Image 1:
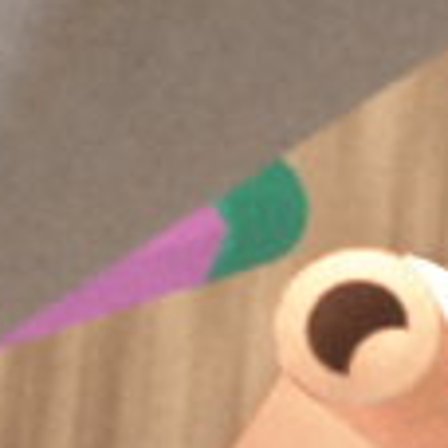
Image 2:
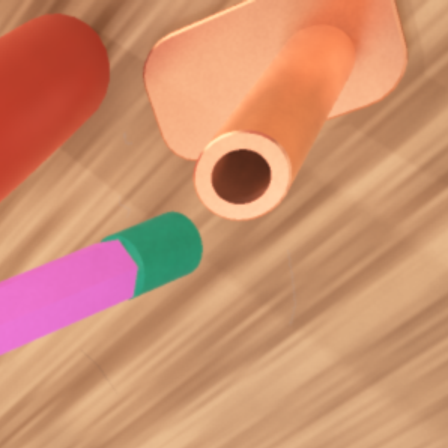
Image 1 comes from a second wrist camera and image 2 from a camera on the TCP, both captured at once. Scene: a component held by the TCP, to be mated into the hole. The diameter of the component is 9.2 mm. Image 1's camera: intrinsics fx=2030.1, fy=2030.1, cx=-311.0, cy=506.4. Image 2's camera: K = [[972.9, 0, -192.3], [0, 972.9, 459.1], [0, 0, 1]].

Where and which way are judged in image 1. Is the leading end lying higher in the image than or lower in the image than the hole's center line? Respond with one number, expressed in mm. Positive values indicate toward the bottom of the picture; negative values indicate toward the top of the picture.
-4.2
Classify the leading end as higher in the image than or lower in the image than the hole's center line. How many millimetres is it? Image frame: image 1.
Higher, 4.2 mm
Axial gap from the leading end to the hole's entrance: 41.7 mm
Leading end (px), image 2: [181, 241]
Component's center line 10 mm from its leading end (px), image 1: [191, 225]
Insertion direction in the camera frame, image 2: [0.52, -0.53, 0.67]
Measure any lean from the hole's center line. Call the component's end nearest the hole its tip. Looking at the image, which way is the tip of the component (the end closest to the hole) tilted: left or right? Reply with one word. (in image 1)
right
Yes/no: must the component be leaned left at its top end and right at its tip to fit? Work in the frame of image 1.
no
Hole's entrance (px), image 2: [240, 177]
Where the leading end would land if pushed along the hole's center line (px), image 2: [245, 148]
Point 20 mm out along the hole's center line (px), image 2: [213, 219]
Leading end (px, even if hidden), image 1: [261, 205]
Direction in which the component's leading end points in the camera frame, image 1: [0.71, -0.25, 0.66]
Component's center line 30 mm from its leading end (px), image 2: [12, 312]
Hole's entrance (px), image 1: [356, 327]
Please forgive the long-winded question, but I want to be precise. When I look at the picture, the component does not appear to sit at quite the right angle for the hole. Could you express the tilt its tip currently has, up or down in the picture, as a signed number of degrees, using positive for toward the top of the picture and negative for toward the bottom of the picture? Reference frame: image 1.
+17°
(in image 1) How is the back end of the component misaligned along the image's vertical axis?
Tilted down
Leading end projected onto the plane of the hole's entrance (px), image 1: [327, 286]
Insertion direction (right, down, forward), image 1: [0.41, 0.05, 0.91]
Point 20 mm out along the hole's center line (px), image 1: [331, 297]
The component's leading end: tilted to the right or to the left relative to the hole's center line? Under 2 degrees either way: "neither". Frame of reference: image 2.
Right
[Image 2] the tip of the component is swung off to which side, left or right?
right
